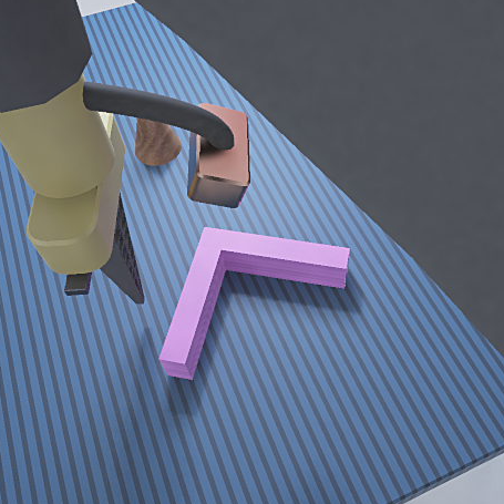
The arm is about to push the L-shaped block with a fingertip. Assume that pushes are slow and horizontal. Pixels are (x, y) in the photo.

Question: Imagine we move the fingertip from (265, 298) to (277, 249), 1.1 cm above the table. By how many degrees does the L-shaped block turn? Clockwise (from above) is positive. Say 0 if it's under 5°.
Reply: -15
